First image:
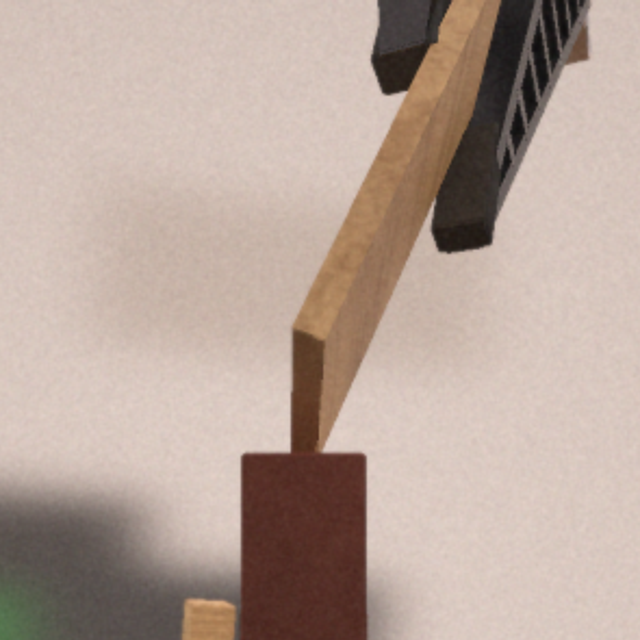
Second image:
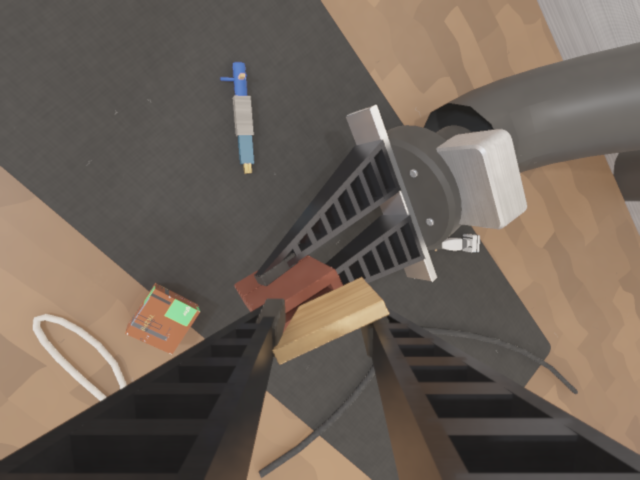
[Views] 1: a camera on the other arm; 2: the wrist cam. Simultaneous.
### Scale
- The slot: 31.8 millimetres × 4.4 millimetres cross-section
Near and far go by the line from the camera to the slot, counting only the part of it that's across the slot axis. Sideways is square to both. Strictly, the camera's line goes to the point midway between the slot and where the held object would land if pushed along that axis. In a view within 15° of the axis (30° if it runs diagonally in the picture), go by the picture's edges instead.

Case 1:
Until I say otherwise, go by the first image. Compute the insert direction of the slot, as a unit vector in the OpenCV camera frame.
[0.00, 1.00, -0.05]

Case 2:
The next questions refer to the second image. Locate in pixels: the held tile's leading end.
(332, 295)

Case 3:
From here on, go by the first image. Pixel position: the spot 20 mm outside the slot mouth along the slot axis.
(303, 332)

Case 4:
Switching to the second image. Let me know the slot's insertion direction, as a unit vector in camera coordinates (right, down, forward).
[-0.41, -0.17, 0.89]

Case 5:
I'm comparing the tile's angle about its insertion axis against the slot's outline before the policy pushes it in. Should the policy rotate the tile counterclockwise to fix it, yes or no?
Yes.

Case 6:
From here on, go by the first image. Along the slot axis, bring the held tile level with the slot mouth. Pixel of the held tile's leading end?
(305, 461)

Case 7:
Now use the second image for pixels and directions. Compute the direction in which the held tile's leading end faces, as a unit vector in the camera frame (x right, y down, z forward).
[0.04, 0.02, 1.00]

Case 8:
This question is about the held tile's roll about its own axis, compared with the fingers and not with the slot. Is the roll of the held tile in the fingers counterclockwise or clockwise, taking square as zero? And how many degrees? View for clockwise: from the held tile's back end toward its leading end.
25° counterclockwise

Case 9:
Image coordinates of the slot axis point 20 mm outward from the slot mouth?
(322, 321)

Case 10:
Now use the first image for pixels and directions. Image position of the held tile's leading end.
(305, 406)

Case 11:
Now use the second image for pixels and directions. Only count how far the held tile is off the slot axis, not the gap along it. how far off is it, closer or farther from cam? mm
farther, 4 mm

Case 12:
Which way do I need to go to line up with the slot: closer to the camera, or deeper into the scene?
Closer to the camera.

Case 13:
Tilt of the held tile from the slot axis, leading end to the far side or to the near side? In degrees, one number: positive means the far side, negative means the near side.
28

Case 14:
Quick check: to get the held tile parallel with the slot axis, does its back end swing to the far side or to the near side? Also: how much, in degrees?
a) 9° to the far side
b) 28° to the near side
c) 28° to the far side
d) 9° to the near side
c

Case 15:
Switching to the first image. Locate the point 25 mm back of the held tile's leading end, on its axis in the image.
(373, 259)

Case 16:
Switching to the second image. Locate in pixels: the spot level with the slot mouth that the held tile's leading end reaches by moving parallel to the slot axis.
(325, 291)

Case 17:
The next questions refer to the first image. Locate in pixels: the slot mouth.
(303, 471)

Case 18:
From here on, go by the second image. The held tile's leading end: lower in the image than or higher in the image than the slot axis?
higher

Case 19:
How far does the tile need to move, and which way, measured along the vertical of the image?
11 mm toward the bottom

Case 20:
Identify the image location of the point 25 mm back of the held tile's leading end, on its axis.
(331, 304)

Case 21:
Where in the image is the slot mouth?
(304, 305)

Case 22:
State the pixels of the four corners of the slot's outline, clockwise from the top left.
(273, 320), (330, 283), (334, 291), (277, 328)
